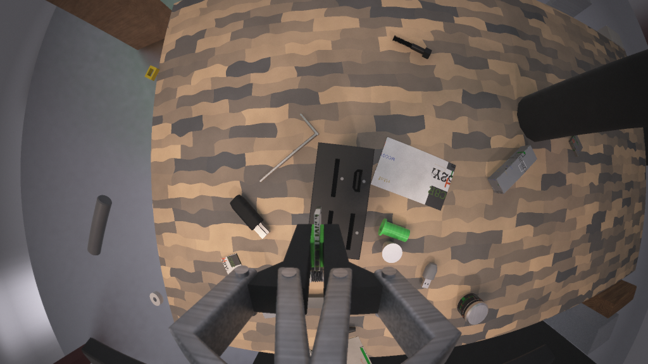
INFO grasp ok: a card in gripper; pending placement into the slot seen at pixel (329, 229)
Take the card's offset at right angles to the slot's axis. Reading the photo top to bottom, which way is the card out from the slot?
Toward the top
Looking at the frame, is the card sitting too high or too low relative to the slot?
Too high
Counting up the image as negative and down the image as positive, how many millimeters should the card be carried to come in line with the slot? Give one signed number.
+7 mm
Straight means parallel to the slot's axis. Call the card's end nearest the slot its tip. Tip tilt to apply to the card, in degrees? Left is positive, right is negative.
-5°
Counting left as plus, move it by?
-3 mm
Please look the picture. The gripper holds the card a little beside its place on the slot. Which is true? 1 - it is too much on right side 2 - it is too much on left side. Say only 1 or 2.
2
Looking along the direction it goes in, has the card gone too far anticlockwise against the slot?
Yes
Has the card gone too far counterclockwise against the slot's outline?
Yes
